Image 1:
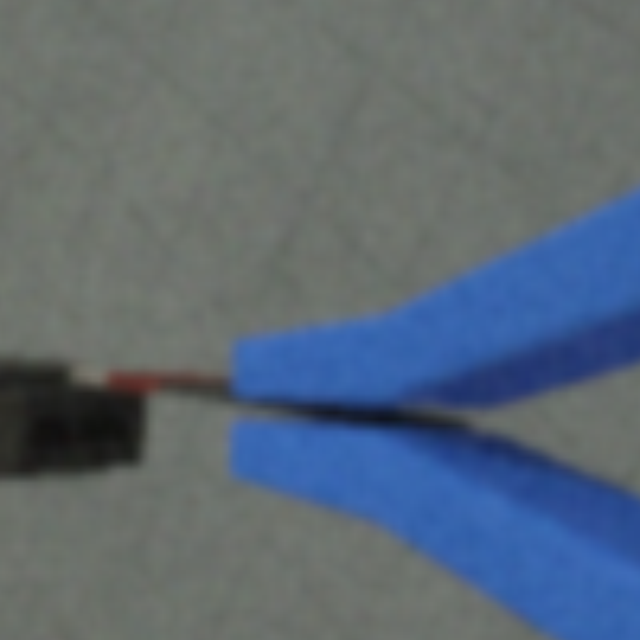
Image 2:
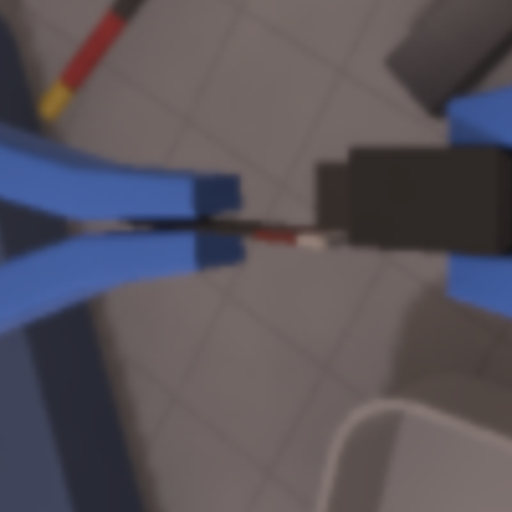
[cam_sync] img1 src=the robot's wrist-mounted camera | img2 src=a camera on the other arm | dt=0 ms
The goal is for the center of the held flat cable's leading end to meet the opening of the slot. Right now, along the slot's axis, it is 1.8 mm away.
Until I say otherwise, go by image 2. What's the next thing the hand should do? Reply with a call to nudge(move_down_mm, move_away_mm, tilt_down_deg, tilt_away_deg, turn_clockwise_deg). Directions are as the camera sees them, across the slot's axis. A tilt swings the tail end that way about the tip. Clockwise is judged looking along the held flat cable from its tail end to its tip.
nudge(-5.1, -1.9, 3, 0, -1)
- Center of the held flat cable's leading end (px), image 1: (114, 372)
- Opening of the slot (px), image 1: (85, 429)
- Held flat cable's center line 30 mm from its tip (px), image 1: (405, 421)
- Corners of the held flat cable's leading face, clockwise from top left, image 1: (72, 365), (156, 366), (155, 379), (71, 379)
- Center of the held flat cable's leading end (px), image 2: (355, 240)
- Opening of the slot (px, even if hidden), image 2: (360, 193)
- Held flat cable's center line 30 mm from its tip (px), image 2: (160, 218)
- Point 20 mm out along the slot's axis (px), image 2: (222, 189)
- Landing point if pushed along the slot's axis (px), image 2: (368, 240)
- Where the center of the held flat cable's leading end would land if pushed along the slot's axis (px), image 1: (100, 370)
